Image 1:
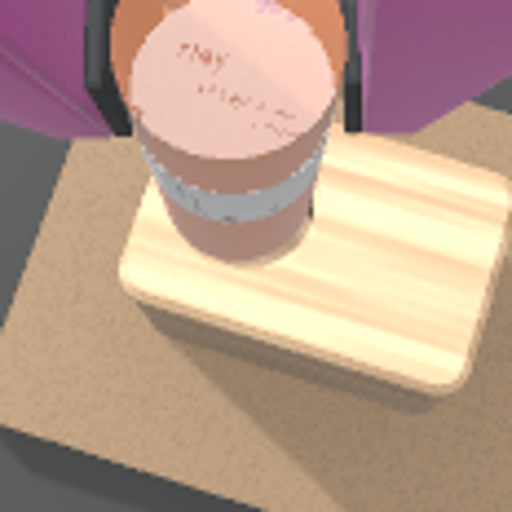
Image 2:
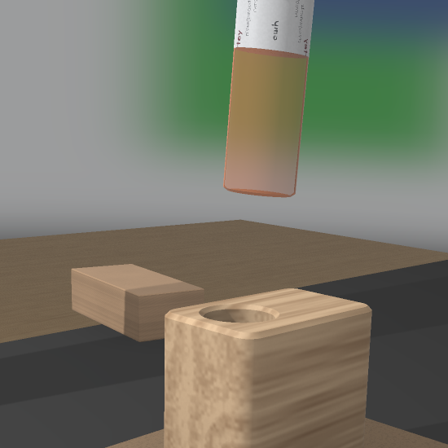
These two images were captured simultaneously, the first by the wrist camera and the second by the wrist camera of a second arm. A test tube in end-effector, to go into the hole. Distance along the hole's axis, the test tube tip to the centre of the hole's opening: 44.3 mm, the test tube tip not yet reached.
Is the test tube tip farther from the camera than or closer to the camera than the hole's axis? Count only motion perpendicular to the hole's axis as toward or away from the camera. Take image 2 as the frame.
Closer
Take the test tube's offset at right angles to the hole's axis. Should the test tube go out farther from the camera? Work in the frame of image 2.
Yes
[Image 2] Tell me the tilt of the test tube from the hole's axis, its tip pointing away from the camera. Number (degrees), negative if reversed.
0
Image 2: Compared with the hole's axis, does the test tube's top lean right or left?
Right
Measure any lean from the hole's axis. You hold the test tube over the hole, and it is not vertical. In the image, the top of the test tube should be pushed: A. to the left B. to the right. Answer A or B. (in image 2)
A
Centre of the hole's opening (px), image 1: (248, 201)
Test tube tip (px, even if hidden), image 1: (238, 187)
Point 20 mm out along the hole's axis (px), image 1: (245, 179)
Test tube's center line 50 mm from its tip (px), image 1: (234, 127)
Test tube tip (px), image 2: (259, 192)
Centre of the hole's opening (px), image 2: (239, 313)
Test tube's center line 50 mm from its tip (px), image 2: (272, 44)
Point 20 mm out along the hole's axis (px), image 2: (240, 259)
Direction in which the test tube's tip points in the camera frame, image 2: [-0.11, 0.97, 0.22]
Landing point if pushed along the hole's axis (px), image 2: (255, 315)
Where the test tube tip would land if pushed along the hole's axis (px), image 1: (247, 234)
